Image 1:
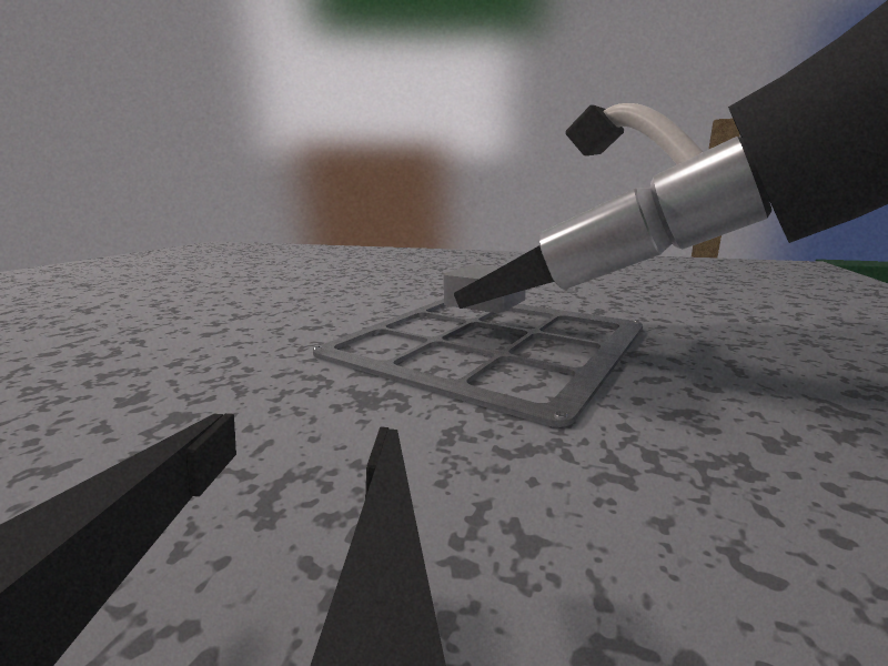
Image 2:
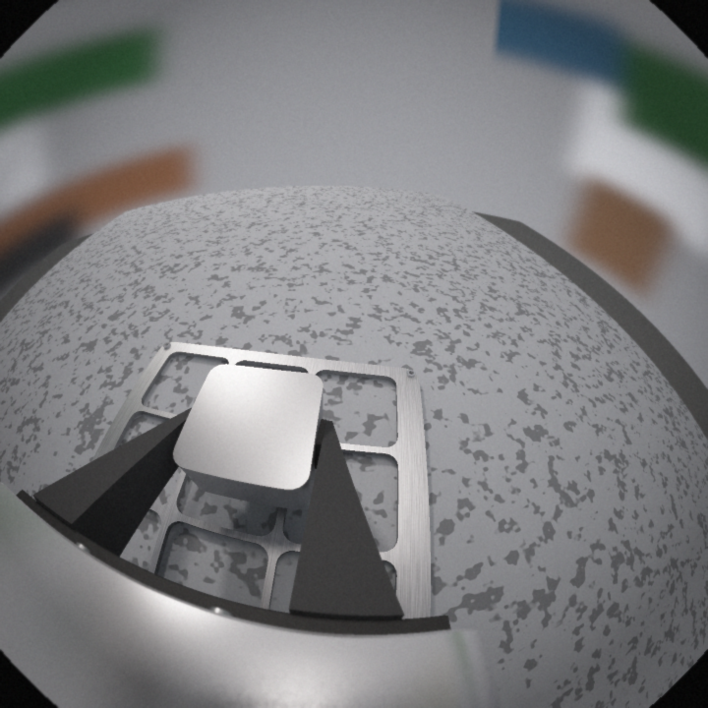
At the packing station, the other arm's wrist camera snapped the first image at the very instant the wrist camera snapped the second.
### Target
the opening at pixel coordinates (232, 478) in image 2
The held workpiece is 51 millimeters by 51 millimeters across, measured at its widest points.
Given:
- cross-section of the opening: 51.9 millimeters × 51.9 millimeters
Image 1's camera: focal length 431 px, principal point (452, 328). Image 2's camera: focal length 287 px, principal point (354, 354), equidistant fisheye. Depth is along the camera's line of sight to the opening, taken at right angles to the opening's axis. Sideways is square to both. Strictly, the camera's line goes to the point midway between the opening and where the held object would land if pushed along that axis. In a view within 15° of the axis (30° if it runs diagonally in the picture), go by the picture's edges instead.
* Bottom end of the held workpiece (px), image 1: (485, 301)
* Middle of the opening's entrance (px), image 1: (485, 334)
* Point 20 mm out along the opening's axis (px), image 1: (485, 309)
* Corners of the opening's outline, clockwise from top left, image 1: (438, 338), (473, 321), (530, 331), (500, 351)
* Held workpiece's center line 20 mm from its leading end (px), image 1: (485, 276)
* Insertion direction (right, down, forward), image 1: [0.01, 0.95, 0.31]
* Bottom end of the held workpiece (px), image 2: (260, 447)
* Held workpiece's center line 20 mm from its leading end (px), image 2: (251, 422)
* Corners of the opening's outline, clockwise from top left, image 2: (205, 426), (292, 442), (272, 539), (172, 511)
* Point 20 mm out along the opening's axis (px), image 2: (220, 460)
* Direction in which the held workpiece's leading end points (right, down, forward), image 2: [-0.08, 0.73, 0.68]
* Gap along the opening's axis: 21 mm
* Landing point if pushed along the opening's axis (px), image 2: (268, 467)
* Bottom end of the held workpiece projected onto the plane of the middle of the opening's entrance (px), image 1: (484, 327)

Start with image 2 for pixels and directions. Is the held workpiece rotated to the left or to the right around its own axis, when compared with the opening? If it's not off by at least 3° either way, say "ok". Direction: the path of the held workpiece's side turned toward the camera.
ok
